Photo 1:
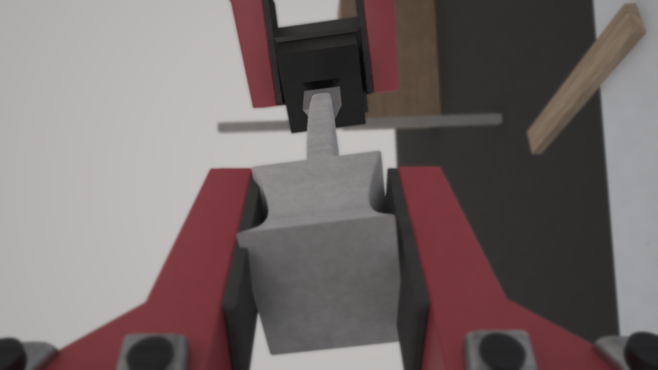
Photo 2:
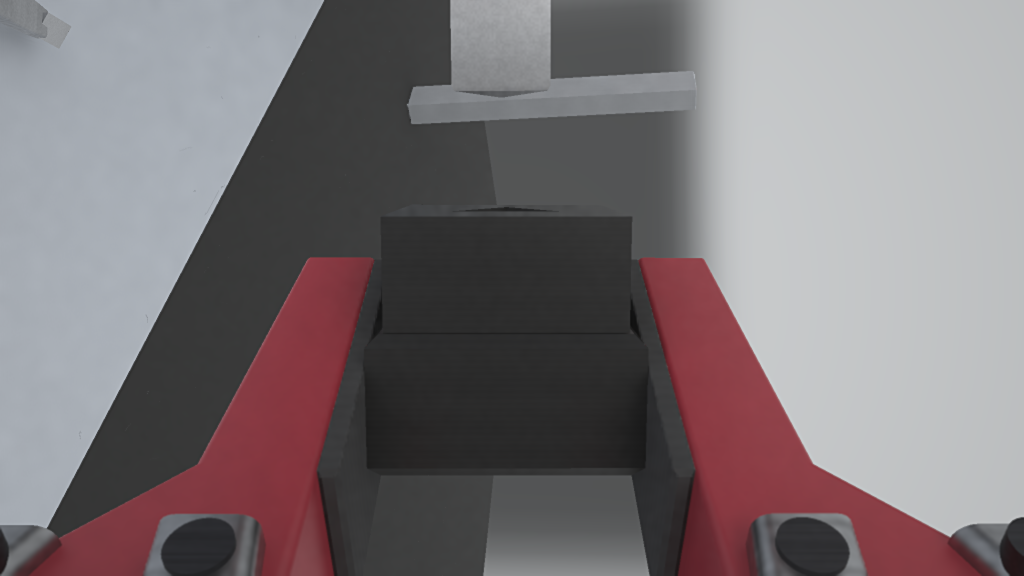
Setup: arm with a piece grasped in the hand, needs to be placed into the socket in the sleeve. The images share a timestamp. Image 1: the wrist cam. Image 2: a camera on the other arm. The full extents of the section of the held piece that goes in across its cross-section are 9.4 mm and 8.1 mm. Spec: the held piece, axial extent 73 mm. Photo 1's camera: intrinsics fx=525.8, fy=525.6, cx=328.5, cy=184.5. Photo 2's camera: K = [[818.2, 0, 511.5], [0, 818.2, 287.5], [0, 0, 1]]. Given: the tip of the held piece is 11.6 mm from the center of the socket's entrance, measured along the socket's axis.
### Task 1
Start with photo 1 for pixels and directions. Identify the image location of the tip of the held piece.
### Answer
(323, 97)
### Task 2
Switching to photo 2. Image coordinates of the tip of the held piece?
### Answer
(501, 93)
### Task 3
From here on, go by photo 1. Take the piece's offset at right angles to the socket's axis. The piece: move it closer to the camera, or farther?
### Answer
Farther
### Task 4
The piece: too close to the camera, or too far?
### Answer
Too close
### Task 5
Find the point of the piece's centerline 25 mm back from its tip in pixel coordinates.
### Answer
(324, 140)
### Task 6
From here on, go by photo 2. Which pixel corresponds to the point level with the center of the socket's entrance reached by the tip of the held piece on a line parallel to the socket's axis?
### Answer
(501, 211)
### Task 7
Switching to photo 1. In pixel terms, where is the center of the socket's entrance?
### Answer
(322, 90)
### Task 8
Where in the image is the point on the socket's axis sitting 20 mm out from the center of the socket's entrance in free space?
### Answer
(322, 120)
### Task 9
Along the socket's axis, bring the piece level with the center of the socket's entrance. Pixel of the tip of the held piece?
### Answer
(323, 82)
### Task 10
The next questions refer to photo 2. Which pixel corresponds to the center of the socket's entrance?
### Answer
(506, 209)
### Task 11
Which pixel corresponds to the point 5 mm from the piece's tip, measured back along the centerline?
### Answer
(500, 40)
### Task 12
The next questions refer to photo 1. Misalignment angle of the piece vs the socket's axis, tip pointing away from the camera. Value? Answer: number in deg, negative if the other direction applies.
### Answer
0
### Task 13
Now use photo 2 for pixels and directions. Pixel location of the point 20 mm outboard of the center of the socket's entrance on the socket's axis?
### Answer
(506, 9)
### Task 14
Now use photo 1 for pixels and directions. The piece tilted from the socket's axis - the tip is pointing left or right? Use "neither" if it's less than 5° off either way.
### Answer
neither
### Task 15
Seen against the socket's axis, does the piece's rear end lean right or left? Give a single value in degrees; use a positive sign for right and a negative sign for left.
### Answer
0
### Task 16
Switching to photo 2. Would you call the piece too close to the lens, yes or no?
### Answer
Yes
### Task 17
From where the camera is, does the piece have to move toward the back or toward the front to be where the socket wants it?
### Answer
back
